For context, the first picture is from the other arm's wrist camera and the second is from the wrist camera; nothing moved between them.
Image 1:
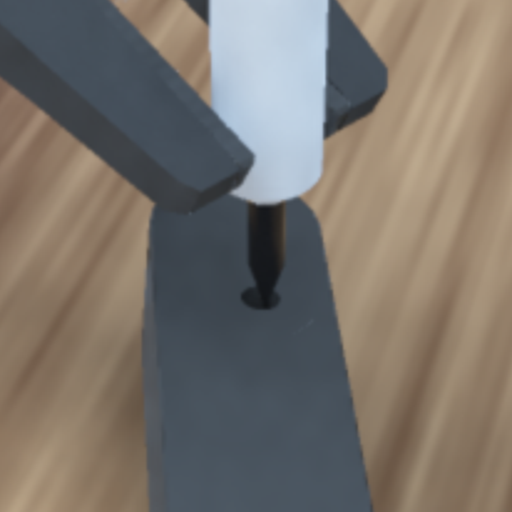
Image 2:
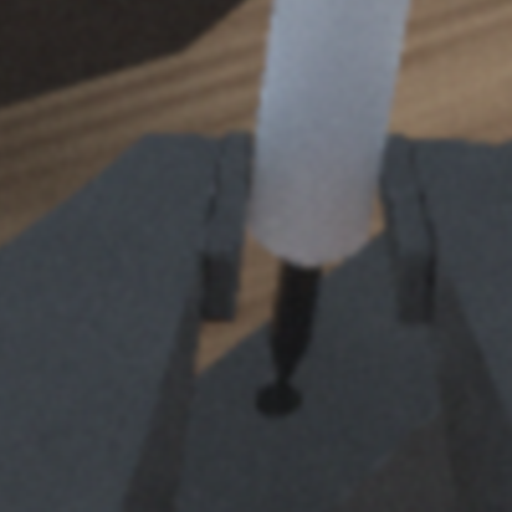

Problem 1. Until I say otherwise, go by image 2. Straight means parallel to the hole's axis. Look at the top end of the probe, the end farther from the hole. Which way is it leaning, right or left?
Right

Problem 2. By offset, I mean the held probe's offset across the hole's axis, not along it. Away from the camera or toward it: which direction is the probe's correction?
Toward the camera.

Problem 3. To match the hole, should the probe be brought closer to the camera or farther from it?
Closer

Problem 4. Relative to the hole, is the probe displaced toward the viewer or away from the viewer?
Away from the viewer
